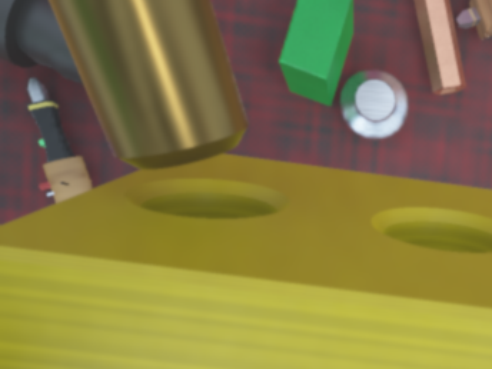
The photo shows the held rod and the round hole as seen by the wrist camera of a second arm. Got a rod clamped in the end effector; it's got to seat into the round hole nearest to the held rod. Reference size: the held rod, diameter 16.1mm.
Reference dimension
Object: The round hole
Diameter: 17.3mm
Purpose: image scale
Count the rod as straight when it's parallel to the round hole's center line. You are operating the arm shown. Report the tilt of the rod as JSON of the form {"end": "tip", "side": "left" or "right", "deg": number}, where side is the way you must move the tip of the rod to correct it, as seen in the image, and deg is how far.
{"end": "tip", "side": "left", "deg": 17}
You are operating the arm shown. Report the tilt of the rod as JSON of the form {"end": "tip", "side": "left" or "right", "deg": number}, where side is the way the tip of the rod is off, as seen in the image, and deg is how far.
{"end": "tip", "side": "right", "deg": 17}
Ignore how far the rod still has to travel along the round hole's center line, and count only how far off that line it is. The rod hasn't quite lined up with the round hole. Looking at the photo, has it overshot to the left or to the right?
It has overshot to the left.
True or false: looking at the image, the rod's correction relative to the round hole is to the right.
True
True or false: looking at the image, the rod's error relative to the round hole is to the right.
False
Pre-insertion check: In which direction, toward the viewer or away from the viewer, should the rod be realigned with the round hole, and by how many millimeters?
Away from the viewer, 3.6 mm
